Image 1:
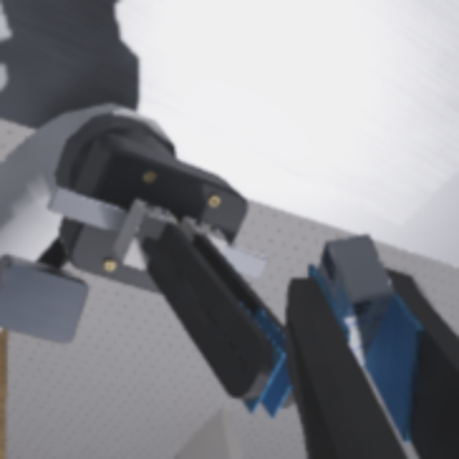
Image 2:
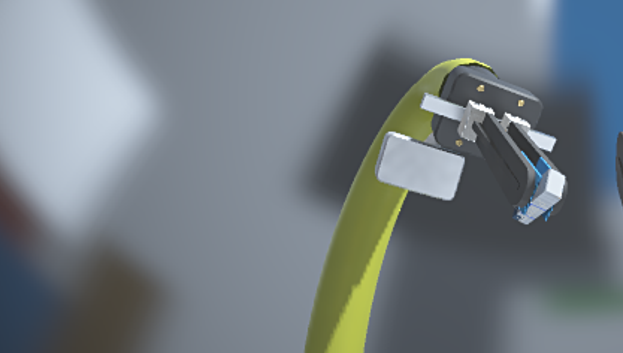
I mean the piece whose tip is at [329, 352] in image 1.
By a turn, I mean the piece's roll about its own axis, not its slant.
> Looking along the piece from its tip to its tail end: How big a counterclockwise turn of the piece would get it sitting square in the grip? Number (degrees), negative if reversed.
+13
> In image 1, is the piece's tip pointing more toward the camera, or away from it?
Away
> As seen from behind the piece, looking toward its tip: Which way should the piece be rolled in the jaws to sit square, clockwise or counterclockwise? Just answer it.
Clockwise
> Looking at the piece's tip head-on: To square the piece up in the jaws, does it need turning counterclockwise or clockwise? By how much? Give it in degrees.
Counterclockwise, 13°
